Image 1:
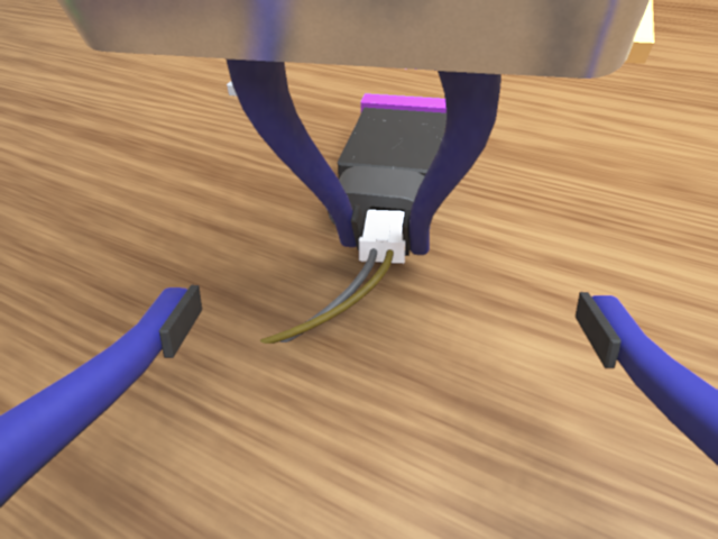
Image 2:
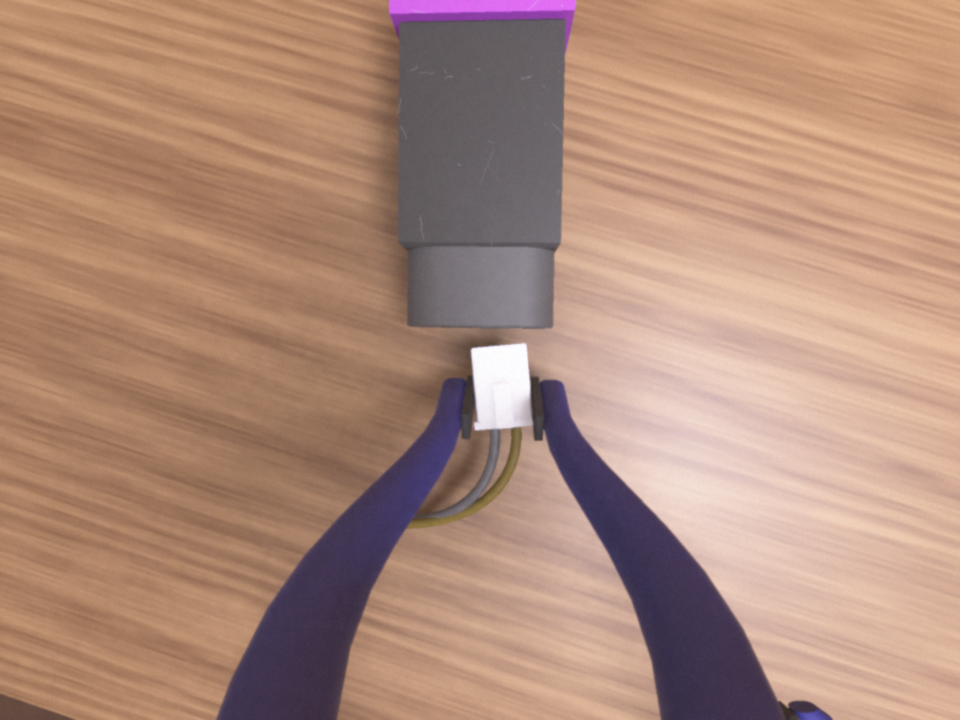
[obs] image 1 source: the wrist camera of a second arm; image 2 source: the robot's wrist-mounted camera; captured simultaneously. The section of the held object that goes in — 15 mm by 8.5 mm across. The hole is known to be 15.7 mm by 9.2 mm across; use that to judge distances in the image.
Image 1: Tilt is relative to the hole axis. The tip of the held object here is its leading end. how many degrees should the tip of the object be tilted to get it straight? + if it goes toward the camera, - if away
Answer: +5°

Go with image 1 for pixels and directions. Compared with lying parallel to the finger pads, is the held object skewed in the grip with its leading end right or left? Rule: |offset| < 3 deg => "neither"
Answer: left

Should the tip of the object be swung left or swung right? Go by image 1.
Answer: It should be swung right.

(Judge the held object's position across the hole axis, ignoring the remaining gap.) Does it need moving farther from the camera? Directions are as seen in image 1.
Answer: Yes.

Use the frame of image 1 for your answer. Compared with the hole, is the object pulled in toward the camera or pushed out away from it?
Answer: Pulled in
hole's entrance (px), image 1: x=388, y=217
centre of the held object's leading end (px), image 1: x=386, y=220
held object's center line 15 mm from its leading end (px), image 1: x=383, y=241
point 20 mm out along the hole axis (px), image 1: x=379, y=247
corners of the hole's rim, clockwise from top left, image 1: x=369, y=205, x=408, y=209, x=407, y=228, x=369, y=224
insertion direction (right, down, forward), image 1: [0.22, -0.64, 0.74]
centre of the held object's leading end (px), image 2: x=498, y=346
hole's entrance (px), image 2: x=498, y=327
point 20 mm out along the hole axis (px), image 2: x=497, y=398
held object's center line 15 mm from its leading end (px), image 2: x=503, y=400
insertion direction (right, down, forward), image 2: [0.01, -1.00, -0.05]
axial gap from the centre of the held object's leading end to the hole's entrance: 5.3 mm
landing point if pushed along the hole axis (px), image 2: x=498, y=327
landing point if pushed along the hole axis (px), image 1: x=388, y=212
